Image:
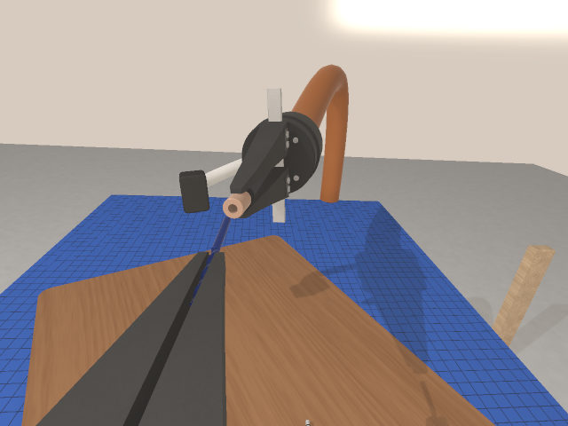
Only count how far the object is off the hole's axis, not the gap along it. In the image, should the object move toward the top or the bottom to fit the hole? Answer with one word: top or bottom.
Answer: top
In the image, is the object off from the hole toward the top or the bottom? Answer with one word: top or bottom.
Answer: bottom
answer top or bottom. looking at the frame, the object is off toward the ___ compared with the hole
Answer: bottom
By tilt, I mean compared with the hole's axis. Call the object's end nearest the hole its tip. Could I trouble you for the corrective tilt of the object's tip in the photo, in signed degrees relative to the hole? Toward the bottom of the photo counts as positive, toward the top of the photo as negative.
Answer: +6°
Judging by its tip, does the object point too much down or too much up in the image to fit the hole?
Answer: up
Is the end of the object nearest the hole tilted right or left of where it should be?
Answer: left
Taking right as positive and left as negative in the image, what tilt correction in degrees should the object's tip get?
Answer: 8°
